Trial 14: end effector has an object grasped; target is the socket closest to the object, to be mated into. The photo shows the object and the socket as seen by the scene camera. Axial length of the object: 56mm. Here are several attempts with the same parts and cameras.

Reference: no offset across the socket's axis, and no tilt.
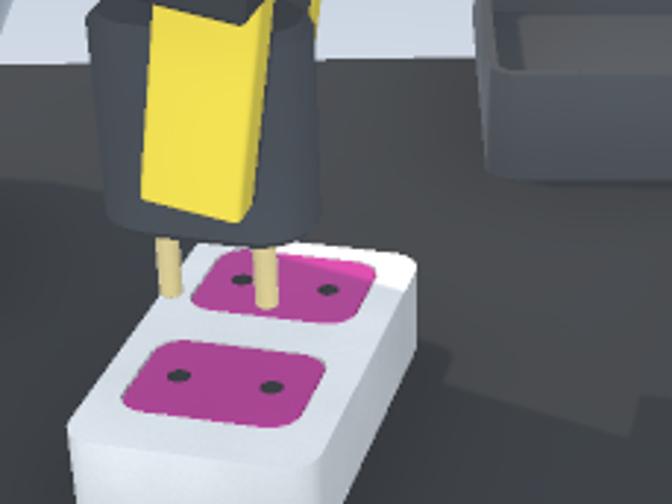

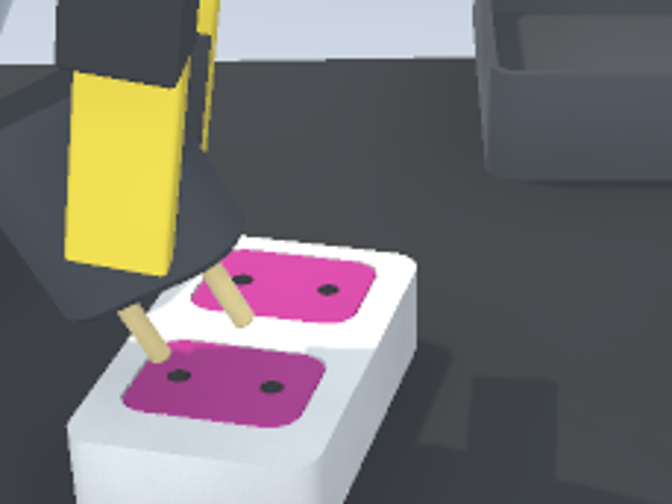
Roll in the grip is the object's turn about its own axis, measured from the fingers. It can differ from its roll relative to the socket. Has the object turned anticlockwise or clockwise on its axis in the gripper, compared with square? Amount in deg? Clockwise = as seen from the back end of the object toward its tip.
clockwise, 0.5°

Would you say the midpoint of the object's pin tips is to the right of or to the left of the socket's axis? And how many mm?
left, 3.4 mm

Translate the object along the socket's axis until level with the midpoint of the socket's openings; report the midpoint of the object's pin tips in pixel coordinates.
(207, 377)

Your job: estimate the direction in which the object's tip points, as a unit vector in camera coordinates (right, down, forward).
[0.45, 0.71, 0.54]

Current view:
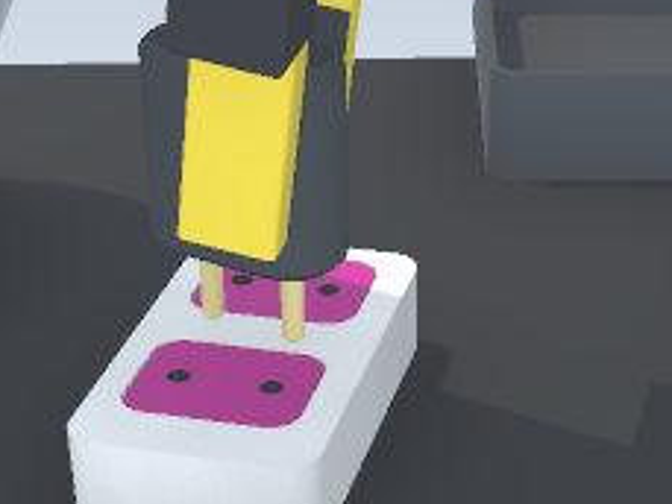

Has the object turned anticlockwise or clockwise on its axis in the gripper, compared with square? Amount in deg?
clockwise, 18.1°

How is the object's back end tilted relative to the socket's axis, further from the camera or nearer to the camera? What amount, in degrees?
further, 1.9°

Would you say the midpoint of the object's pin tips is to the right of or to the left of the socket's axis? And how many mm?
right, 6.2 mm

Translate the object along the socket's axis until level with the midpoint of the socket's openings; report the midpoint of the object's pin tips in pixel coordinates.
(255, 369)

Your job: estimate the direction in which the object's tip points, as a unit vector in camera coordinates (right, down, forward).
[-0.02, 0.82, 0.57]

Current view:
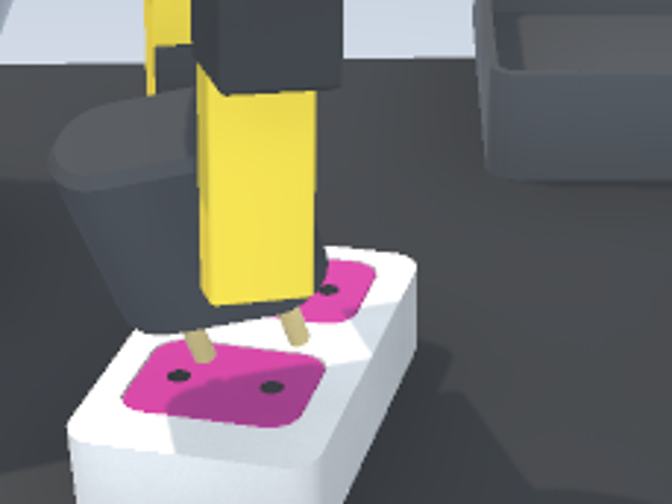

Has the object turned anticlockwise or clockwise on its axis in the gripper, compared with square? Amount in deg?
clockwise, 21.8°

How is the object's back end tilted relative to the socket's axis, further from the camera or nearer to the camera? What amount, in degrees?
nearer, 15.6°

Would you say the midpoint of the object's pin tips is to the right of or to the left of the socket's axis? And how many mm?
right, 5.8 mm

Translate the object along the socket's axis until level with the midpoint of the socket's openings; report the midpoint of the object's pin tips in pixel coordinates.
(254, 380)

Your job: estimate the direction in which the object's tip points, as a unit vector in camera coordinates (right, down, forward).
[0.21, 0.58, 0.79]

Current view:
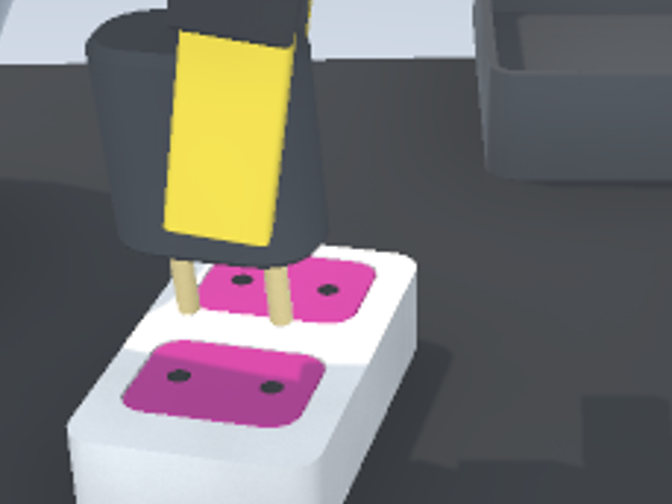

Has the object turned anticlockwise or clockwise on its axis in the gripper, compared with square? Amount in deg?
clockwise, 15.2°

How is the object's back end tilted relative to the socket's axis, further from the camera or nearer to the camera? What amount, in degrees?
nearer, 1.3°

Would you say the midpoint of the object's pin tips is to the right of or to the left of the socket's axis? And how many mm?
right, 2.8 mm

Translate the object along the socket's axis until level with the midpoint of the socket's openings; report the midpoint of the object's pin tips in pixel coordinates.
(240, 386)

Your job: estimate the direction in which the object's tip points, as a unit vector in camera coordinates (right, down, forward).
[0.05, 0.78, 0.62]
